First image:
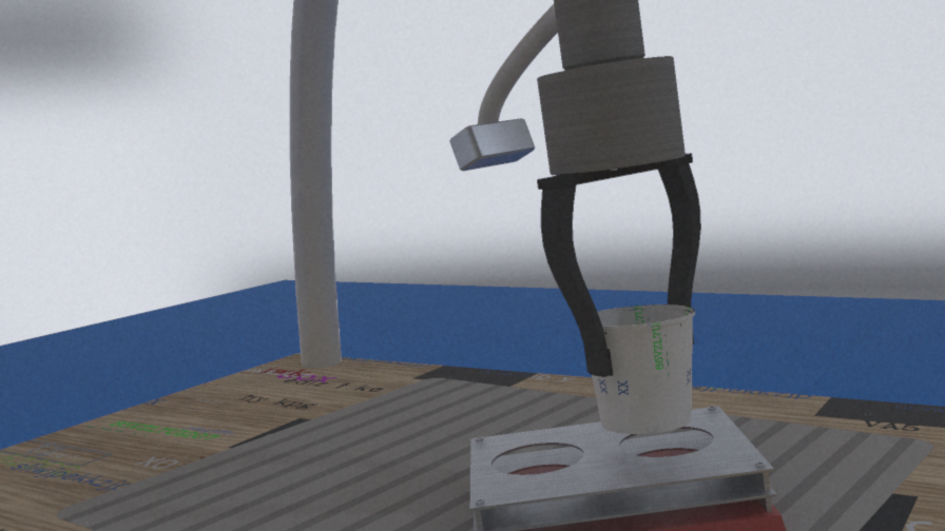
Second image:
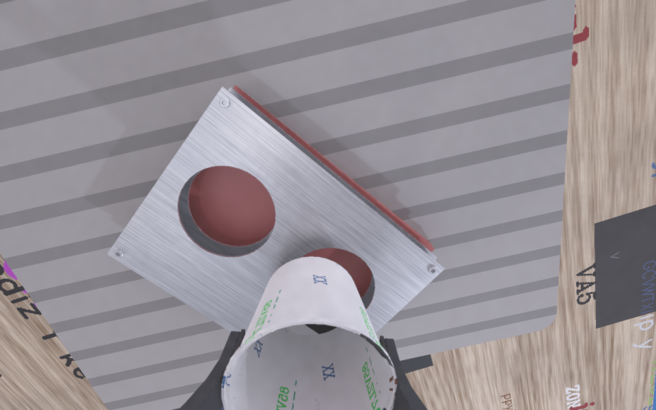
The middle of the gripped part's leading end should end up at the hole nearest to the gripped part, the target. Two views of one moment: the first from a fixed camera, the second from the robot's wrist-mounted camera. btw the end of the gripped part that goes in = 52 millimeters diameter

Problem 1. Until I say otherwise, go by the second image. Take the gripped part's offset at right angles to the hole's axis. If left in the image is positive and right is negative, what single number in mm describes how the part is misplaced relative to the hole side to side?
+11.1 mm

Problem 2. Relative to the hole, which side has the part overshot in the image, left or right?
Left

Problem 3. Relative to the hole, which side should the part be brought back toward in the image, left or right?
Right

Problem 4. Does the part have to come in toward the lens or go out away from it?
out

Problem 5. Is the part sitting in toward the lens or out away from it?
in

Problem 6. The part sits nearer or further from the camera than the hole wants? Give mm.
Nearer, 3.3 mm.

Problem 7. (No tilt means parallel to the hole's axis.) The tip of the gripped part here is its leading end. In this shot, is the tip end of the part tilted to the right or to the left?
It's tilted to the left.
